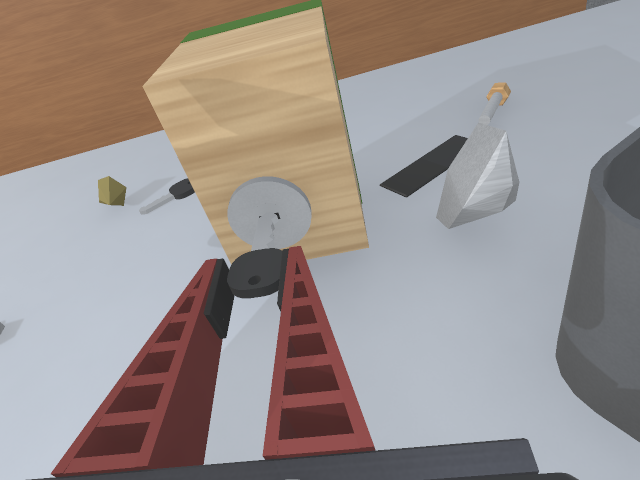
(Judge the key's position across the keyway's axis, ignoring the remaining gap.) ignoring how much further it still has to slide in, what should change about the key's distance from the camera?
make it farther

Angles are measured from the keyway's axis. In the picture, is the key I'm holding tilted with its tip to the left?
No
